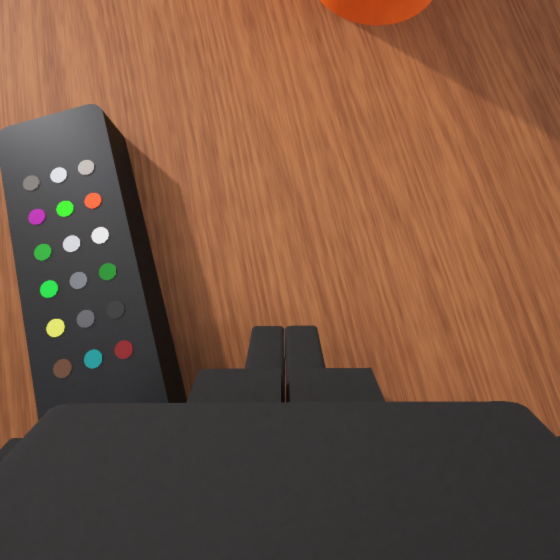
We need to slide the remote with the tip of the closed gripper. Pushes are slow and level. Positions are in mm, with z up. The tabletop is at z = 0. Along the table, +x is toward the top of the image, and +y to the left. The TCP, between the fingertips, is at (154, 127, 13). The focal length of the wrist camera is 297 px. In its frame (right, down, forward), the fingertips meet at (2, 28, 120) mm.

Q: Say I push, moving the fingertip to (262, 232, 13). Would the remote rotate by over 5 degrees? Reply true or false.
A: true

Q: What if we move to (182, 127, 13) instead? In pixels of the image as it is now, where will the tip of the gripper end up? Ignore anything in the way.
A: (284, 281)

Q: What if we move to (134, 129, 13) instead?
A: (278, 404)

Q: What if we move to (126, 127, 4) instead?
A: (285, 418)
